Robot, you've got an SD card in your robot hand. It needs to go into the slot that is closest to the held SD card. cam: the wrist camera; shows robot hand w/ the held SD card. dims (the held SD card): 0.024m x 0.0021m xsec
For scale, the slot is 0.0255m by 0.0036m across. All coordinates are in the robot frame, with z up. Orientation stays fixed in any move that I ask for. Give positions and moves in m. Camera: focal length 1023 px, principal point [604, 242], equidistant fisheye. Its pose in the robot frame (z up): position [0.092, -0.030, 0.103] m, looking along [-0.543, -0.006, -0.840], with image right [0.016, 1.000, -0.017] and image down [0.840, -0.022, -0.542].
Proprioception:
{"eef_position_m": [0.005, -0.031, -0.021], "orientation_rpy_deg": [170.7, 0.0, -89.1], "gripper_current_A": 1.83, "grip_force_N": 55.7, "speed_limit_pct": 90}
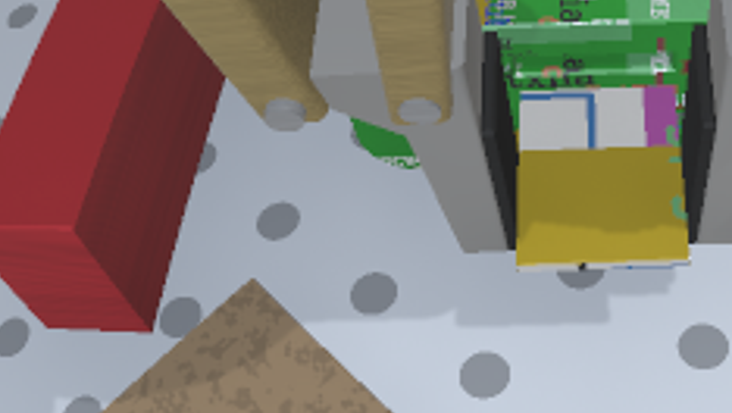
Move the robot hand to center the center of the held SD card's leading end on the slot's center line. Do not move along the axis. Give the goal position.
[0.005, -0.031, -0.022]
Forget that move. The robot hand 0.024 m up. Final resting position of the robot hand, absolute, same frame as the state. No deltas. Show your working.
Now at [0.005, -0.031, -0.021]
Move by [0.000, 0.000, 0.024]
x: 0.005 + 0.000 = 0.005
y: -0.031 + 0.000 = -0.031
z: -0.021 + 0.024 = 0.003
So: [0.005, -0.031, 0.003]
